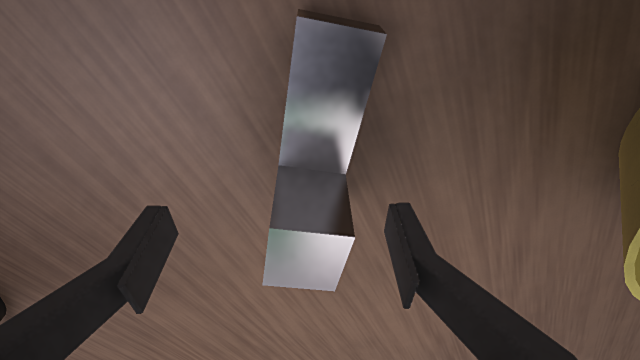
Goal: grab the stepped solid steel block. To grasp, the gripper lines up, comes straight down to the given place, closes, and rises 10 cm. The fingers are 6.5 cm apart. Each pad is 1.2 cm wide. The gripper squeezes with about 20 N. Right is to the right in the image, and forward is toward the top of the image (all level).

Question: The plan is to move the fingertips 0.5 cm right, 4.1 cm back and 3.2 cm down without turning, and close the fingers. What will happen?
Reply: It's held firmly, and lifts cleanly.

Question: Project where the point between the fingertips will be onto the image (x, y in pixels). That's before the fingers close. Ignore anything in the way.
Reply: (304, 232)

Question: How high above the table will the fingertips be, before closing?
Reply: 2.0 cm

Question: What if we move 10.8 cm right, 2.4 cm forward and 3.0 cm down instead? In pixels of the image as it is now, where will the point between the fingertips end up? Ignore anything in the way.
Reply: (598, 100)

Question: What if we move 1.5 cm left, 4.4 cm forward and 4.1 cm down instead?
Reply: (233, 32)

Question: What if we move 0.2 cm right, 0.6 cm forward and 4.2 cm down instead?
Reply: (291, 134)

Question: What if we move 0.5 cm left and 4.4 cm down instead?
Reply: (277, 144)

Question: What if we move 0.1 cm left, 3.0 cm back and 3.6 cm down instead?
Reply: (288, 209)

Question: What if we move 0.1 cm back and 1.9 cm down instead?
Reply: (285, 183)
